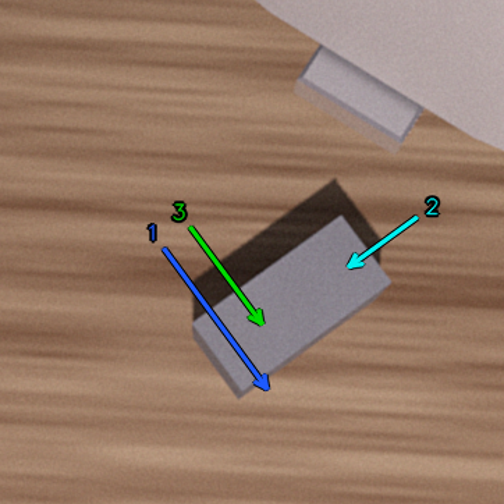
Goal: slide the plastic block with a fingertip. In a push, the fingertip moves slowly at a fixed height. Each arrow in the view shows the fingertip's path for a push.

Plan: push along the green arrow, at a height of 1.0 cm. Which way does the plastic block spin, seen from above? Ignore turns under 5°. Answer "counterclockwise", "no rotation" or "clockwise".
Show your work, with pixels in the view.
The push goes from [191, 228] to [261, 322].
In the view, it goes mostly down.
The center of mass is at [287, 311].
The push's line passes left of the center of mass.
Pushing down, left of the center of mass, turns it counterclockwise.
Answer: counterclockwise
